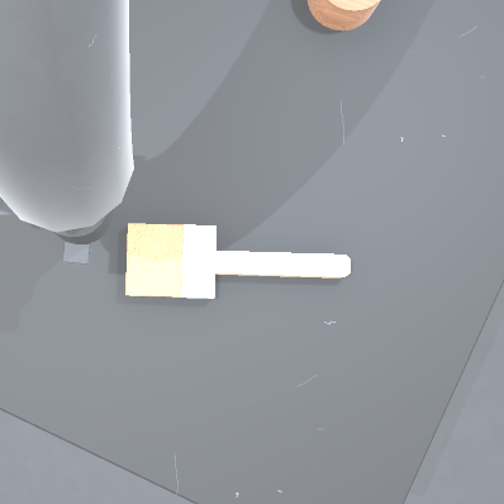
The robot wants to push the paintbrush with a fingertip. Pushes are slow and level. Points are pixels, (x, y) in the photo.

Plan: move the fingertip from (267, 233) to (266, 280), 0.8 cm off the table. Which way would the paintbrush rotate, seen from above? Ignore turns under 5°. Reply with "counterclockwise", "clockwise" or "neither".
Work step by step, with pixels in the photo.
In the photo, it goes mostly down.
The center of mass is at (210, 262).
The push's line passes right of the center of mass.
Pushing down, right of the center of mass, turns it clockwise.
Answer: clockwise
